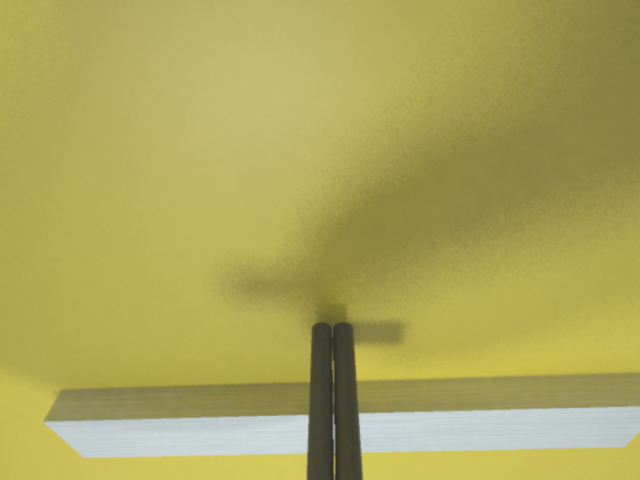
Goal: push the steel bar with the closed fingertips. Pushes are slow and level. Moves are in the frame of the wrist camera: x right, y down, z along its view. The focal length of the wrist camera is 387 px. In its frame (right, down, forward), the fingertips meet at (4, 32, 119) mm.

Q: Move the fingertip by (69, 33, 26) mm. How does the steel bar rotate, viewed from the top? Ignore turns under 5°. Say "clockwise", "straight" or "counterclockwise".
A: clockwise
